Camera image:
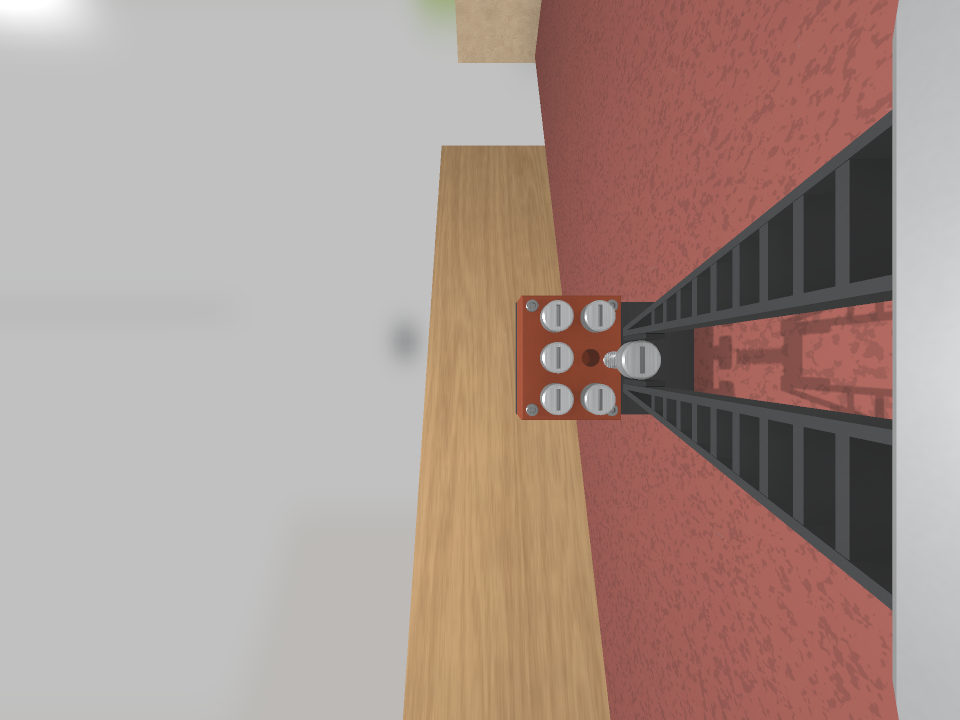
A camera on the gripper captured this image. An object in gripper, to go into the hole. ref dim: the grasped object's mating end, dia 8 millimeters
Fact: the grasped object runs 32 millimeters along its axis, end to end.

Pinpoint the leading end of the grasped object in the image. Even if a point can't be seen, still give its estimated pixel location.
(611, 359)
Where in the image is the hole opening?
(590, 357)
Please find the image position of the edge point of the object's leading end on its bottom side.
(611, 368)
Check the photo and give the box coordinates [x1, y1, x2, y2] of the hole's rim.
[581, 348, 599, 366]
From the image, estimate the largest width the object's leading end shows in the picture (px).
16
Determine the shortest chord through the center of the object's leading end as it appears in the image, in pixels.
16
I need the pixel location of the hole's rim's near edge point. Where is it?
(581, 357)
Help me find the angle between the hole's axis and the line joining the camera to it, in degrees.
17
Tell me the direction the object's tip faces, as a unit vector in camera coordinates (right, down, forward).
[0.00, 0.00, 1.00]
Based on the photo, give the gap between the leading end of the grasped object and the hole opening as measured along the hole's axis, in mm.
16.8
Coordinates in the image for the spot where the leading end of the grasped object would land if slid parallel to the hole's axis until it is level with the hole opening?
(599, 359)
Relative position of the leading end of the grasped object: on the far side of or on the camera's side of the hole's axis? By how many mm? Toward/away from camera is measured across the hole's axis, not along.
4.6 mm to the far side
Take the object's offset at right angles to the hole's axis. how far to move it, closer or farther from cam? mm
closer, 4.6 mm
